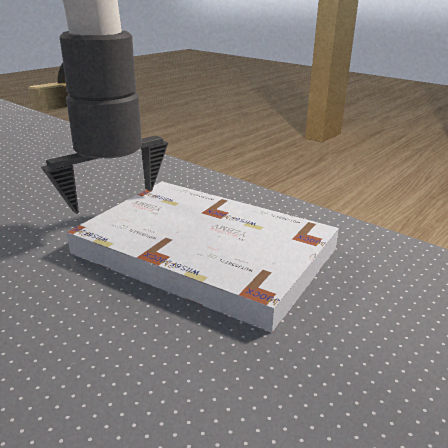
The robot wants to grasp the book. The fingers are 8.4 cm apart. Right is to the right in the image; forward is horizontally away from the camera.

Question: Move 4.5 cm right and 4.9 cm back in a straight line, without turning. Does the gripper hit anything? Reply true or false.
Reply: false
